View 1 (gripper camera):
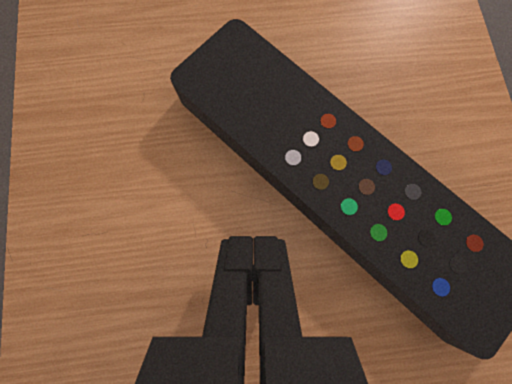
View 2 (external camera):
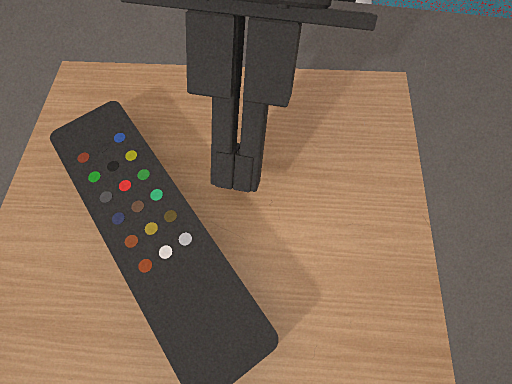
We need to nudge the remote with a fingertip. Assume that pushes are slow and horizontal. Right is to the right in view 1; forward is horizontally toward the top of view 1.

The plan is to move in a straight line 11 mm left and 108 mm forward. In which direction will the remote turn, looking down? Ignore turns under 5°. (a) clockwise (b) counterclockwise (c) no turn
a

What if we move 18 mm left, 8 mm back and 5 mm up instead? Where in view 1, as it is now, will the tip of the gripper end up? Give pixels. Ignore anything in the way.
[209, 273]

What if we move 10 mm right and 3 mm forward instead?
[275, 246]
